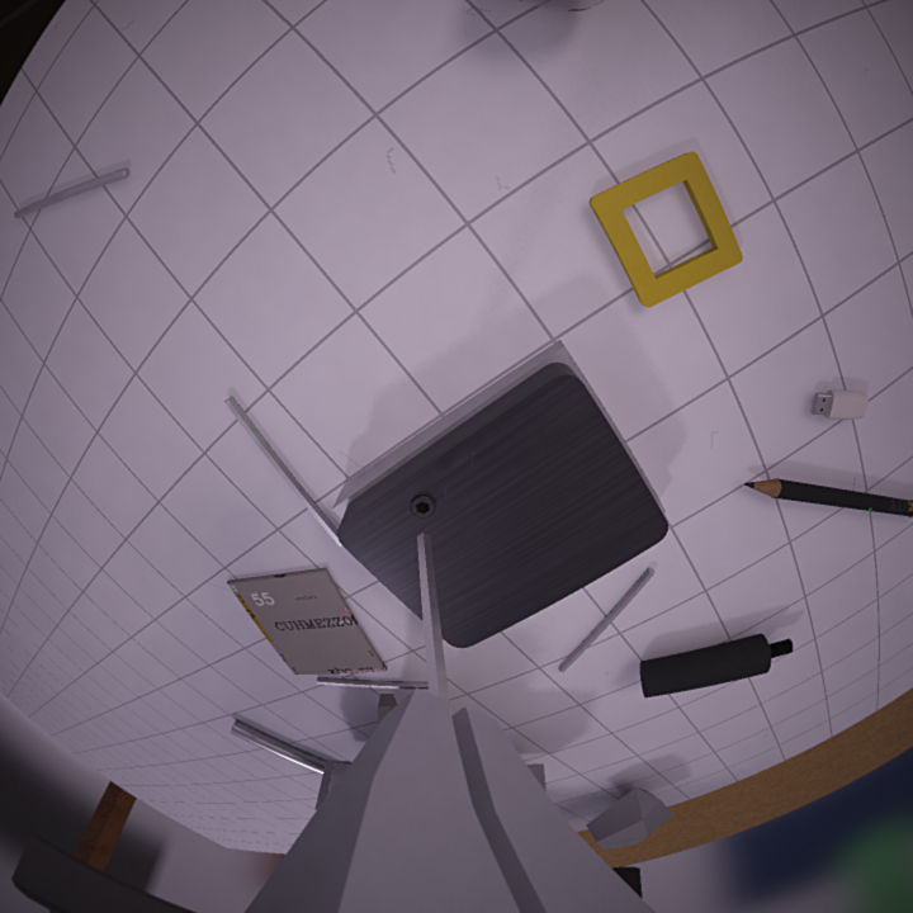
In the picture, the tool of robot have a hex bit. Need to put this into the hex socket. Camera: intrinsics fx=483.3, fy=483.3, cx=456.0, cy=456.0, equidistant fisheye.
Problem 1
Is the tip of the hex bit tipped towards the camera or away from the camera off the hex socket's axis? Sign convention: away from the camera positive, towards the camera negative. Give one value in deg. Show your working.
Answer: Tip at x=423, y=538
50 mm back along its center line: x=436, y=670
If it were straight, that would be at x=406, y=684
The difference has a component of 14.9 px towards the camera
At about 3.15 px/mm, that's 14.9 / 3.15 = 4.7 mm
Its rear end leans asin(4.7 / 50) = 5° that way, so its tip points away from the camera
Final answer: 5
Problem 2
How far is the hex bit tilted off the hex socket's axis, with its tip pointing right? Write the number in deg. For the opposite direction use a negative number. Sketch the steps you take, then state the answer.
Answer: Tip at x=423, y=538
50 mm back along its center line: x=436, y=670
If it were straight, that would be at x=406, y=684
The difference has a component of 27.6 px right
At about 5.26 px/mm, that's 27.6 / 5.26 = 5.2 mm
Its rear end leans asin(5.2 / 50) = 6° that way, so its tip points left
Final answer: -6
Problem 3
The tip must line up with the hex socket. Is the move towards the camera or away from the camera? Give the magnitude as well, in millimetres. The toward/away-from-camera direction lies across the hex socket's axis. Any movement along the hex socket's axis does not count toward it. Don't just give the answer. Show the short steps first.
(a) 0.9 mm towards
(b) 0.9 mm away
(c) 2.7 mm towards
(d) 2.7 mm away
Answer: Tip at x=423, y=538, hex socket at x=422, y=507
Gap along the axis ≈ 11.5 mm
Pushed straight in, it lands at x=426, y=516
Its miss has a component of 7.7 px away from the camera
Scale that way ≈ 2.88 px/mm
Offset = 7.7 / 2.88 = 2.7 mm
Final answer: c
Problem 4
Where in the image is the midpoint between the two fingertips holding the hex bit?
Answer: x=439, y=715
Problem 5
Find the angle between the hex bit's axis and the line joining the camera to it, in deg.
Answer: 30°
